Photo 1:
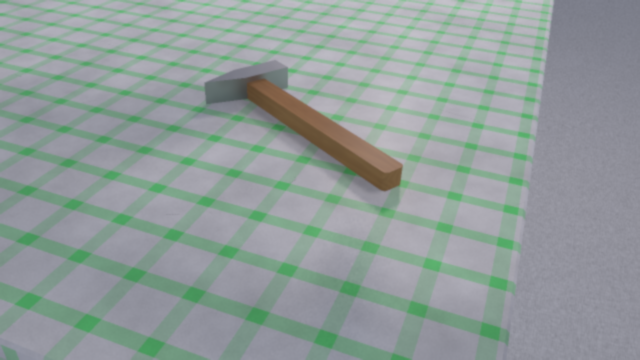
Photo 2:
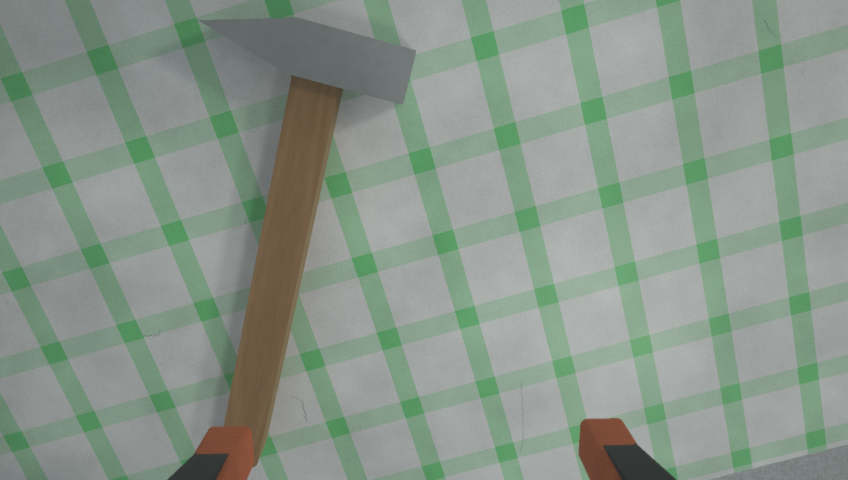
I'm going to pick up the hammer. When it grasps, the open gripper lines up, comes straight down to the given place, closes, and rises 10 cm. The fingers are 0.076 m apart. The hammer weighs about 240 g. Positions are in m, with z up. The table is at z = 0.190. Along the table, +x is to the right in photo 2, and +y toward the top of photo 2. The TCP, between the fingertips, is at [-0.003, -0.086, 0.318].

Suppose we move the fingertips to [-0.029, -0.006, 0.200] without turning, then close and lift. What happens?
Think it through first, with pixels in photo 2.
Open fingertips: [253, 89] and [444, 87]
Their height above the table: 0.010 m
Way in: clear.
The fingers overlap it by 0.010 m from their tips.
Width at the pads: 0.047 m
Once gripped, the pads press on it about 15° from head-on.
Weight: about 240 g
Center of mass: [322, 88], 0.011 m horizontally from the middle of where it's gripped
The pads can hold that.
Answer: It's held firmly, and lifts cleanly.

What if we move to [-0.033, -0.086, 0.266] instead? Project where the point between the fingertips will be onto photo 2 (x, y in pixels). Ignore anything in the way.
[323, 343]

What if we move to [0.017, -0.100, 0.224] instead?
[466, 329]
